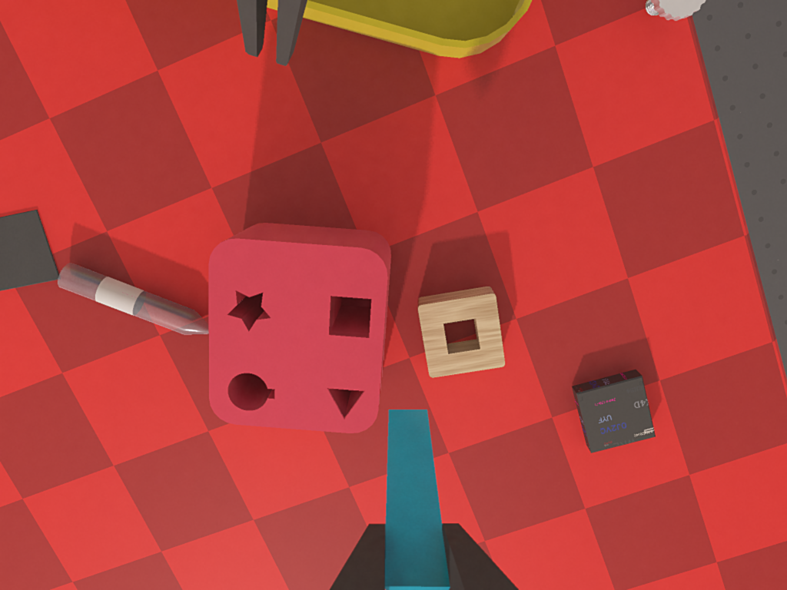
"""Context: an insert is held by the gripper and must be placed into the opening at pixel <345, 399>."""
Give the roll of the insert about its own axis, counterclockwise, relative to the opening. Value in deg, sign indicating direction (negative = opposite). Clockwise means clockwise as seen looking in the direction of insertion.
4
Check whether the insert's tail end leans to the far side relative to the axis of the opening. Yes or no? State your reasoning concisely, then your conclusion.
If it were straight, the insert would be seen about 26° from end-on
It's seen about 24° from end-on
Its tail end leans 26 - 24 = 2° to the near side, so its tip points to the far side
Answer: no
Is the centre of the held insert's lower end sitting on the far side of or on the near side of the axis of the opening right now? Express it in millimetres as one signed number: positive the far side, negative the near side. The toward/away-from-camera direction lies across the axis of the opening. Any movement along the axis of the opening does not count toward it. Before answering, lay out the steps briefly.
Tip at (407, 420), opening at (345, 399)
Gap along the axis ≈ 21.6 mm
Pushed straight in, it lands at (408, 396)
Its miss has a component of 10.9 px to the near side
Scale that way ≈ 2.29 px/mm
Offset = 10.9 / 2.29 = 4.8 mm
Answer: -4.8
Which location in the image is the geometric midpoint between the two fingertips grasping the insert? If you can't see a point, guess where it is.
(413, 536)
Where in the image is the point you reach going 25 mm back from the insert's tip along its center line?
(409, 450)
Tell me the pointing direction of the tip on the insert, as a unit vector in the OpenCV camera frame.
[0.00, -0.21, 0.98]
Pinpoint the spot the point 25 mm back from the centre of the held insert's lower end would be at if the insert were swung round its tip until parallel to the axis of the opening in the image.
(407, 453)
